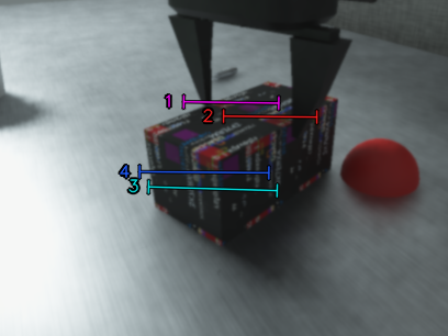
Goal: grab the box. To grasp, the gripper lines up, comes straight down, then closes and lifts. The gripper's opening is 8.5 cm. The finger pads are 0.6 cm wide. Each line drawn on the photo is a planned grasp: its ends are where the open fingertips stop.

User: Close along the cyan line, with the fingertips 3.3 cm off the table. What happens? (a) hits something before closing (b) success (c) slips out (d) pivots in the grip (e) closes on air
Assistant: c
